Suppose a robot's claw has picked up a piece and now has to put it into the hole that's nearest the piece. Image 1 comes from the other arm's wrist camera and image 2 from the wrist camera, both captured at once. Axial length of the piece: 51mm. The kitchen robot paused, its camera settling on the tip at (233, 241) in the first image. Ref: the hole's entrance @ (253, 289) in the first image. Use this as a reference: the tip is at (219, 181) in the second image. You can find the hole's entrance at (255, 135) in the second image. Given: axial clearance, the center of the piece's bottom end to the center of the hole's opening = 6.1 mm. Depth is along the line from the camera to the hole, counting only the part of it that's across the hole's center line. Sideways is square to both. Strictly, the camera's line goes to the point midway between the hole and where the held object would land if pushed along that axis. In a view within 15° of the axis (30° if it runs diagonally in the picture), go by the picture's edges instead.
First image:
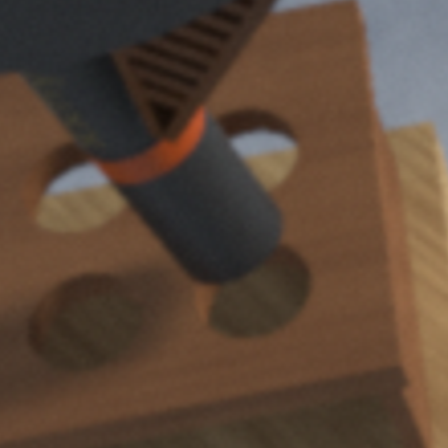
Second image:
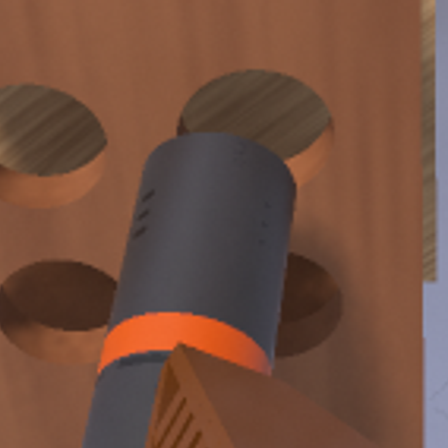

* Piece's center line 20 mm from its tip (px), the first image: (150, 137)
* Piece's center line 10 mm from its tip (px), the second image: (204, 266)
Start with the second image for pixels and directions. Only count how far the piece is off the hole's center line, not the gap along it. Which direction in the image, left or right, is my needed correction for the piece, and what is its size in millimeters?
Right, 3.2 mm
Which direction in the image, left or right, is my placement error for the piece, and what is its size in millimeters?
Left, 3.2 mm
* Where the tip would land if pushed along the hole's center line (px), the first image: (247, 268)
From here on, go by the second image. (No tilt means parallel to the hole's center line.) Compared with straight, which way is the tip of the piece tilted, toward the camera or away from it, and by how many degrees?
Toward the camera, 12.8°
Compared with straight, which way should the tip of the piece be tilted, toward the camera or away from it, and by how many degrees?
Away from the camera, 12.8°
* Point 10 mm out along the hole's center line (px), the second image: (253, 199)
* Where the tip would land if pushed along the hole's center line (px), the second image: (221, 142)
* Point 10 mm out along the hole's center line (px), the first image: (231, 244)
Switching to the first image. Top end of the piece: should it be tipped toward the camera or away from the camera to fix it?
toward
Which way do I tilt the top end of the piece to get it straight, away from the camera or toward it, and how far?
Toward the camera, 10.7 degrees
